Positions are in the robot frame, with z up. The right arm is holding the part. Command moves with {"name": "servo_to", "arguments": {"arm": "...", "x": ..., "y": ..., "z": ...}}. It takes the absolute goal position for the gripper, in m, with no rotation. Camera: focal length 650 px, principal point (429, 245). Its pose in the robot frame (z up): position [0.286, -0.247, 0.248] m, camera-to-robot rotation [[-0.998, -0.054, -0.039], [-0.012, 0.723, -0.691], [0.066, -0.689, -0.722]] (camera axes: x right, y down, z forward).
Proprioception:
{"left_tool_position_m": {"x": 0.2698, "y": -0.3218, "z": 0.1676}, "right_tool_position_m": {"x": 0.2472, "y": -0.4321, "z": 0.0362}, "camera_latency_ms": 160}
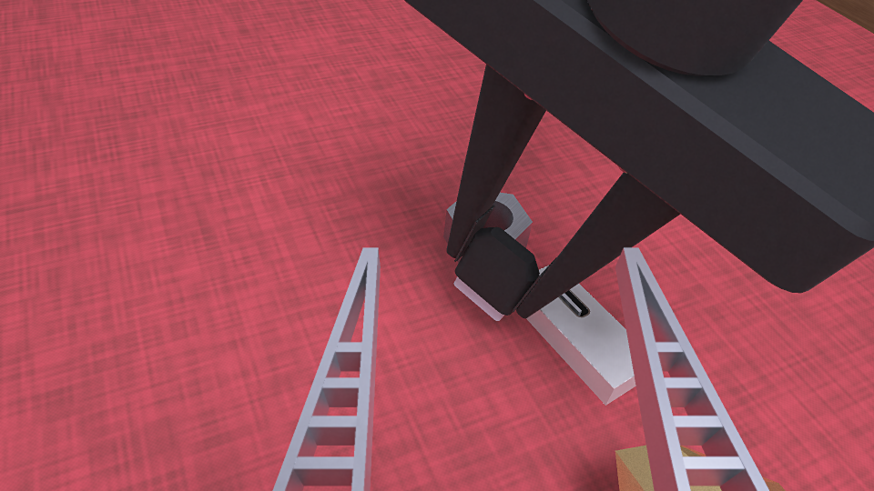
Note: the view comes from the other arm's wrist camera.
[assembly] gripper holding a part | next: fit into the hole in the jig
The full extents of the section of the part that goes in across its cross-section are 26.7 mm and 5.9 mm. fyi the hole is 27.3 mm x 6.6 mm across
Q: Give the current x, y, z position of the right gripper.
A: {"x": 0.2472, "y": -0.4321, "z": 0.0362}

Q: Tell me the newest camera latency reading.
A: 160 ms

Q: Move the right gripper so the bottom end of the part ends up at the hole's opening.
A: {"name": "servo_to", "arguments": {"arm": "right", "x": 0.2042, "y": -0.4442, "z": 0.0284}}
